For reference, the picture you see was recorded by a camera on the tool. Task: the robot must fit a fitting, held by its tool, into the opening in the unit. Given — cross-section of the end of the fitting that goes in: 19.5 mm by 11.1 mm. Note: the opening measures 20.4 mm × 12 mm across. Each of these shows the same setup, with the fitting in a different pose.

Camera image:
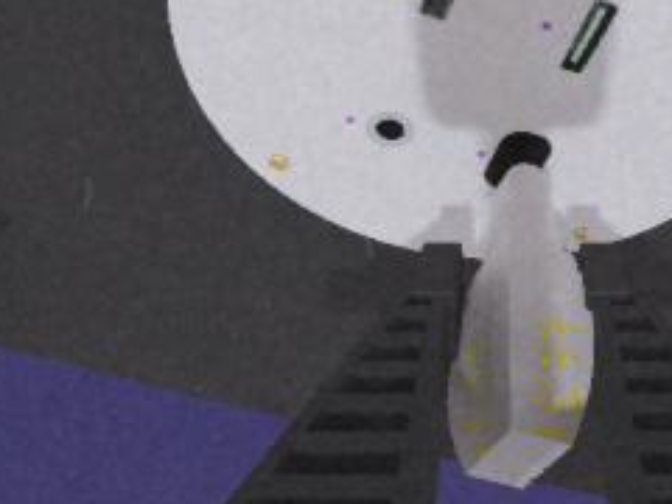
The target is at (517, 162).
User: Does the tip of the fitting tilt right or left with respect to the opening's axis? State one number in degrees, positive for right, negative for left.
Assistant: 1
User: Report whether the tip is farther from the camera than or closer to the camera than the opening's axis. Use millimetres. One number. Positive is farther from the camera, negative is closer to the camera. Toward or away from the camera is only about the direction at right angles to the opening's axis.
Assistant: -1.9
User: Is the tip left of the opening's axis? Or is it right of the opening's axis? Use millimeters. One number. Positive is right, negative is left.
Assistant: 0.1
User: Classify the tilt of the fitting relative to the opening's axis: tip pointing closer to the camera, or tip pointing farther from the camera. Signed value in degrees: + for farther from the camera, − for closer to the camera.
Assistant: 7
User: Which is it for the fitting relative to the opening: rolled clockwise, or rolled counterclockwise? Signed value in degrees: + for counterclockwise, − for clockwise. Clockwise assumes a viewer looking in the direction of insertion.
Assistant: -7
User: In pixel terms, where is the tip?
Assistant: (518, 193)
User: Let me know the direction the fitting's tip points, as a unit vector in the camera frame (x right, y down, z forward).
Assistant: [0.00, -0.72, 0.70]

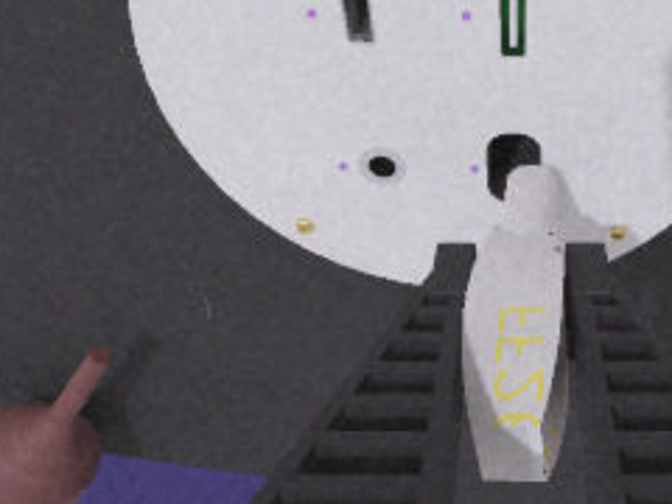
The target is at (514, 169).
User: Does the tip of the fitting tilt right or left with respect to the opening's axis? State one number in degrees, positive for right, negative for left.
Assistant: 2
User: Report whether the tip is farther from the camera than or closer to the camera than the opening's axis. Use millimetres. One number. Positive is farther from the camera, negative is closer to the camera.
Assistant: 1.8
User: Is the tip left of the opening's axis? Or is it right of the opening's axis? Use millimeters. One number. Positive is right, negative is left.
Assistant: 4.9
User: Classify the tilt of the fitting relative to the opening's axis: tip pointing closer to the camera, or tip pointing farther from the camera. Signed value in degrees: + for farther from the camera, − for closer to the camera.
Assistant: 1
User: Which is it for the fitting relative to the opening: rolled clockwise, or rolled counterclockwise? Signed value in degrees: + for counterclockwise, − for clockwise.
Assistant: 5
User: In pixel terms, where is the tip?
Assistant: (533, 196)
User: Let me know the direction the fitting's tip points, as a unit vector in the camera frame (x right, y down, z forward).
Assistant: [0.07, -0.69, 0.72]

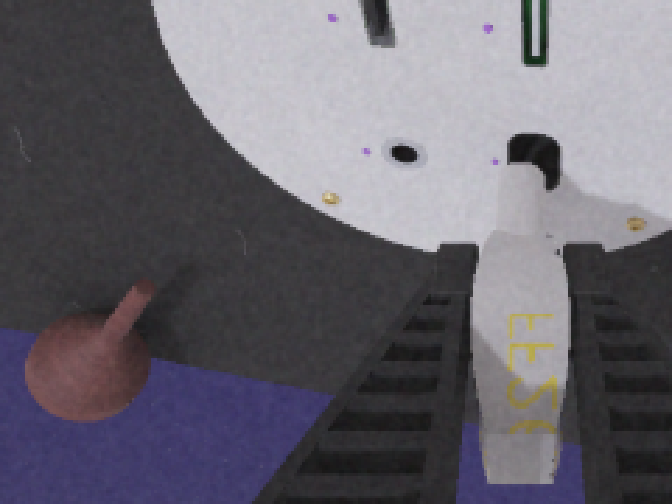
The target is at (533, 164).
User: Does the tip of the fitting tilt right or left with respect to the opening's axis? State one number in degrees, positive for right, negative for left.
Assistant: -6
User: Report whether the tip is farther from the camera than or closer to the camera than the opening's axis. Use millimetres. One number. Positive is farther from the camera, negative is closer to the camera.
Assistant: 0.2
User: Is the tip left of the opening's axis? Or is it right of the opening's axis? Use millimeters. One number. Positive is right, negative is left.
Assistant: -2.1
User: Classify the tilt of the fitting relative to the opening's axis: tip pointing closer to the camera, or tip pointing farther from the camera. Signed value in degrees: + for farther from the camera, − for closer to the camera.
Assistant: 10
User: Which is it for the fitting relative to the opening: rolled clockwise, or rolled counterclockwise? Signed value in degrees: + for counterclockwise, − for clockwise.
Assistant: 0
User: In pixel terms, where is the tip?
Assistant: (520, 193)
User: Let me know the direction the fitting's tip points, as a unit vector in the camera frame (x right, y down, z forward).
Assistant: [0.00, -0.72, 0.70]

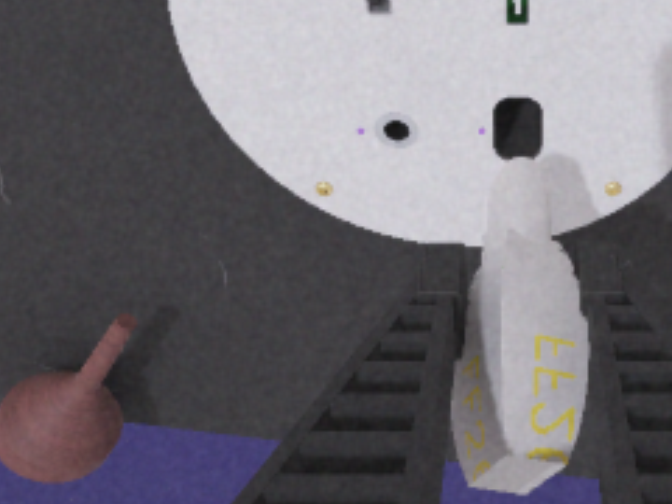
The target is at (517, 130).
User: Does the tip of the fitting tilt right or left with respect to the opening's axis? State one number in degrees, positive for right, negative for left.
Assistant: 0
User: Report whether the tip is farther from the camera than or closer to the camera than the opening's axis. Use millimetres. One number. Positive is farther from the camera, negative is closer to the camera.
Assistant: -6.2
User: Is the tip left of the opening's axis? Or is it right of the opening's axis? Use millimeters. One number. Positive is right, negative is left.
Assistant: -0.3
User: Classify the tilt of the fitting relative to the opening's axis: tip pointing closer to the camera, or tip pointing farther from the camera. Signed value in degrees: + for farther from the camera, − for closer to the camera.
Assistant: -8
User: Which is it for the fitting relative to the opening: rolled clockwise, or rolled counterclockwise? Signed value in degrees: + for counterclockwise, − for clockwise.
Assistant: -24
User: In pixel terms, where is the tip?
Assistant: (516, 184)
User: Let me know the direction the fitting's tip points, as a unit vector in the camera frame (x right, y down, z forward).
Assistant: [0.00, -0.81, 0.59]

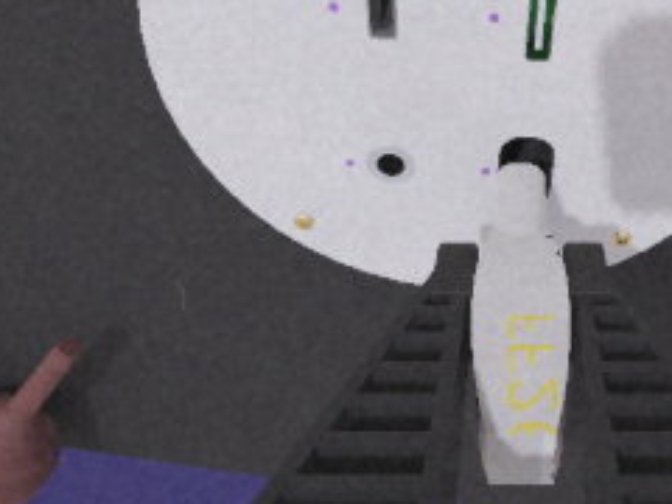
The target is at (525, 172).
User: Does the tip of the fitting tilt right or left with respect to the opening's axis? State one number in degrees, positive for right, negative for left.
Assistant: 0
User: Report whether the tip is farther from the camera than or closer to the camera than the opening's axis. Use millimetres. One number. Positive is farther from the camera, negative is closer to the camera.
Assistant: 1.5
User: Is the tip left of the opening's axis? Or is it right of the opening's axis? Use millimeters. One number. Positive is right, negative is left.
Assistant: -1.1
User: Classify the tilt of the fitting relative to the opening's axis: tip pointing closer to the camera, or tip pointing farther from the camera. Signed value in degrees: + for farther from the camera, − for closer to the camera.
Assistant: 0
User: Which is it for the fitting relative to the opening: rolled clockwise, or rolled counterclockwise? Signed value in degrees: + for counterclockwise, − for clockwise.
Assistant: 4
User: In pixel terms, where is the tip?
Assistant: (520, 193)
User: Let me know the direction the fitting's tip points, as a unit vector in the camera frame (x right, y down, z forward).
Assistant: [0.00, -0.72, 0.69]

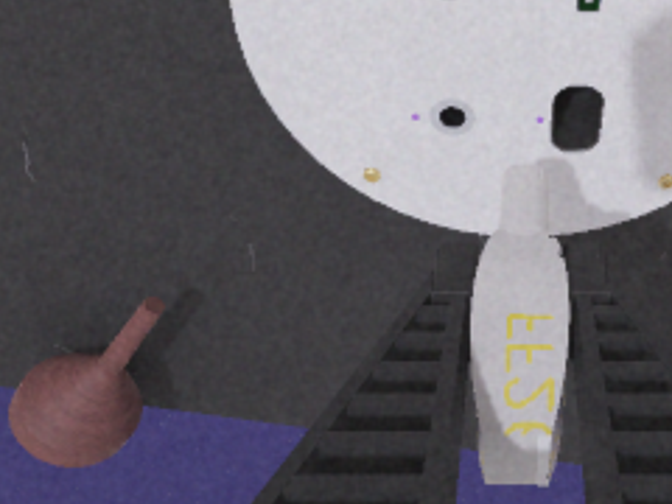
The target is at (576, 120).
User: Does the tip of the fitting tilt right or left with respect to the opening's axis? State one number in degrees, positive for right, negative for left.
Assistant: 2
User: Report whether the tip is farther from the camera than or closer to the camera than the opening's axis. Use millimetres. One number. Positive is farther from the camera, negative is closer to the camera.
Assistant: 0.3
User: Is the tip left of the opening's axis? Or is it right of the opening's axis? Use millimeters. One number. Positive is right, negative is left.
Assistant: -13.2
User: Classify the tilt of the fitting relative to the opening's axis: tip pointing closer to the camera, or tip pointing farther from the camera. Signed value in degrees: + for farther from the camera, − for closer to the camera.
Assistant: 1
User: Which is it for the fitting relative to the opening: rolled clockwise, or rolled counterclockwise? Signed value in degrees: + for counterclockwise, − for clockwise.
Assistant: 2
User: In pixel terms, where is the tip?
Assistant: (526, 193)
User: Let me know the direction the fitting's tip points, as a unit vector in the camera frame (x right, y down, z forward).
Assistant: [0.03, -0.72, 0.69]
